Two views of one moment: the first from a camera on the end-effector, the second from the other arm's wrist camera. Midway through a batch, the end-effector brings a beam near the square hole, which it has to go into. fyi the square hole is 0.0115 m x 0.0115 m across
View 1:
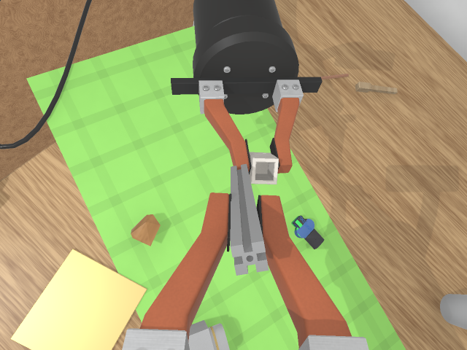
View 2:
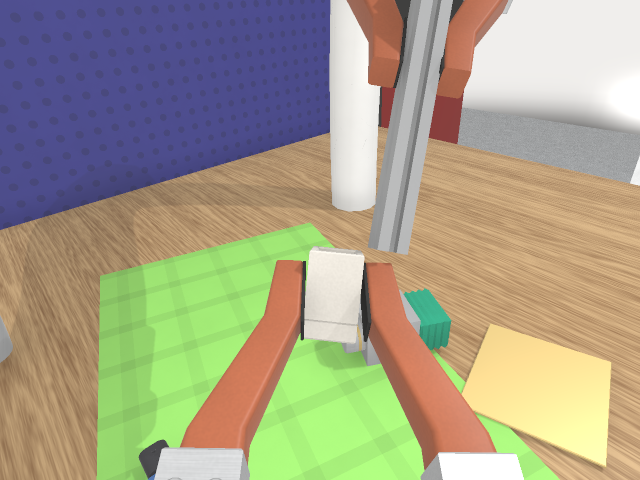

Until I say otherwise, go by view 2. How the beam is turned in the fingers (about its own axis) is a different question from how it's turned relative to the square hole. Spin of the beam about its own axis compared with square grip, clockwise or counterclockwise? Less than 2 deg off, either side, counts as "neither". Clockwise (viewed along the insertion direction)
Counterclockwise

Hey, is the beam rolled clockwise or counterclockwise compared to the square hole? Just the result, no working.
Counterclockwise

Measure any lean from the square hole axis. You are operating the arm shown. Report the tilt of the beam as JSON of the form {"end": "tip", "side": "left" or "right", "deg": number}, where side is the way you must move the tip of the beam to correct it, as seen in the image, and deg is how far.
{"end": "tip", "side": "right", "deg": 4}

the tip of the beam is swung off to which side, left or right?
left

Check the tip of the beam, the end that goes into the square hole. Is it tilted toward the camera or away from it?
Toward the camera

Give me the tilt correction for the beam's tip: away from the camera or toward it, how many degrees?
Away from the camera, 3°

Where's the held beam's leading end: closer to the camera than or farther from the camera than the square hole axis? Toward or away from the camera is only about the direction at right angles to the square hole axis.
Farther

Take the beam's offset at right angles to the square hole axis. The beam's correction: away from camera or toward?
Toward the camera.

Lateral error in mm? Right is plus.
15.8 mm

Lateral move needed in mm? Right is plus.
-15.8 mm
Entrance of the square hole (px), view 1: (265, 171)
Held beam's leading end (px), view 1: (240, 172)
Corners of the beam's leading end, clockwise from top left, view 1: (230, 166), (246, 163), (249, 179), (233, 181)
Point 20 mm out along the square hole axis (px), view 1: (271, 178)
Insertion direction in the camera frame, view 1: [-0.08, -0.22, 0.97]
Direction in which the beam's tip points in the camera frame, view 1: [-0.01, -0.26, 0.96]
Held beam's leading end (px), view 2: (387, 251)
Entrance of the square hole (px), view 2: (337, 250)
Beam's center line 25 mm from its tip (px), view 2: (400, 173)
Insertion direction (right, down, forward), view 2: [-0.10, 0.99, 0.07]
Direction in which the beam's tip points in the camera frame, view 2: [-0.17, 0.99, 0.03]
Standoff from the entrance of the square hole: 1.3 mm
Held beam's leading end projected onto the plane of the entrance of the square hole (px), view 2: (386, 255)
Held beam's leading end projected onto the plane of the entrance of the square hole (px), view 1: (239, 172)

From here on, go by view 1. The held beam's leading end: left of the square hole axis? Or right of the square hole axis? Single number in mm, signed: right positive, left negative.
-15.9
